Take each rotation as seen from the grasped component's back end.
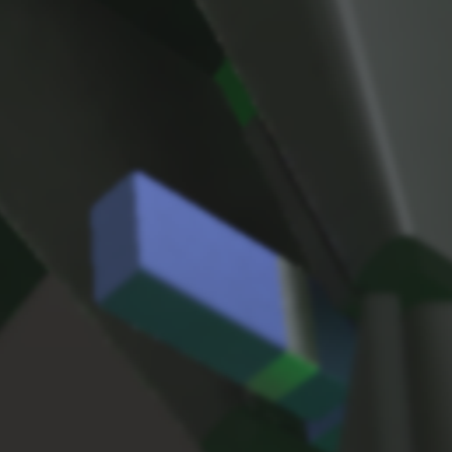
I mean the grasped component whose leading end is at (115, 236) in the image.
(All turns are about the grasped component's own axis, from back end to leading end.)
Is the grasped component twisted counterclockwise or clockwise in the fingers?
Counterclockwise

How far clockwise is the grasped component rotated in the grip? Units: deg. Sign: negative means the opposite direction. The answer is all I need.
-16
